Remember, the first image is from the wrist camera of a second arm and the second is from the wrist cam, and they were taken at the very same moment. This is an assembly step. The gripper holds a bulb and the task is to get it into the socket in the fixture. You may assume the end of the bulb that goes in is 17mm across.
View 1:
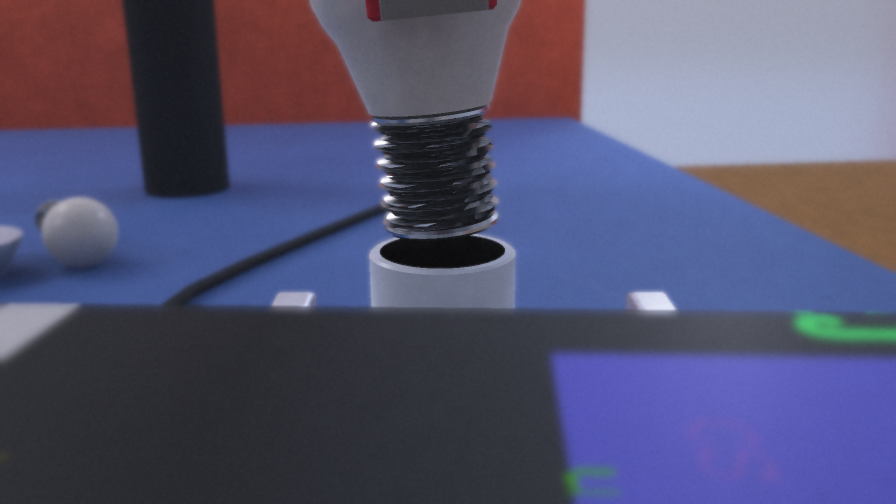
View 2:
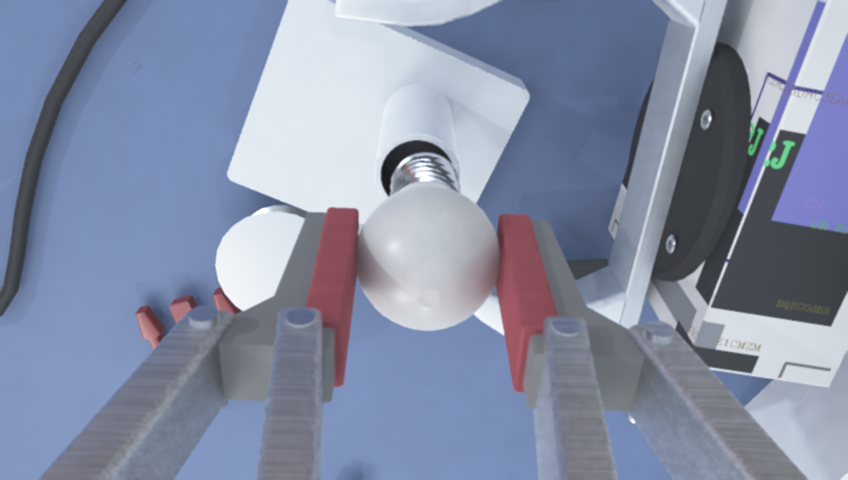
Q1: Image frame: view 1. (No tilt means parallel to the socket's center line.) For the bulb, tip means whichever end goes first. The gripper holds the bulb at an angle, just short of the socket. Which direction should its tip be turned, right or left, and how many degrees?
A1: Left, 5 degrees
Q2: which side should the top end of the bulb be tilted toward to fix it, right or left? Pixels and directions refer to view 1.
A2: right
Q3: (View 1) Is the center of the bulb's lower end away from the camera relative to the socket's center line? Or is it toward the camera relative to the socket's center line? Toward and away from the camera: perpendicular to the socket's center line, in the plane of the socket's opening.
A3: toward
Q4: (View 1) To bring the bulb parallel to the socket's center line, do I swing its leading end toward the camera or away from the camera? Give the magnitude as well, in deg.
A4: toward, 1°
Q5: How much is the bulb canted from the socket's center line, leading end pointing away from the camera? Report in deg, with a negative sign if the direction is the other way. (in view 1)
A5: 1
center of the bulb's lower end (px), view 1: (442, 225)
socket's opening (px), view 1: (442, 249)
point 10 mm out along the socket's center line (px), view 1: (441, 183)
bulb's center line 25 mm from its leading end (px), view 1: (423, 46)
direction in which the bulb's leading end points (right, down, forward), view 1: [0.10, 0.95, 0.29]
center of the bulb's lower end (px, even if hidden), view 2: (425, 182)
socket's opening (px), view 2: (417, 175)
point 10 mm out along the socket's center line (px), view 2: (417, 189)
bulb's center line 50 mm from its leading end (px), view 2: (428, 297)
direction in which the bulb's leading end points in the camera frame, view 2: [-0.01, -0.50, 0.87]
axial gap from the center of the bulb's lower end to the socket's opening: 4.3 mm
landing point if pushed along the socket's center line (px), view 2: (425, 176)
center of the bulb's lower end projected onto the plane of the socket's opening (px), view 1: (442, 253)
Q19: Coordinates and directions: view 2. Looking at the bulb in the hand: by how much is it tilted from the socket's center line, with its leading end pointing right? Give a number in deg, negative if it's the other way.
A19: 0
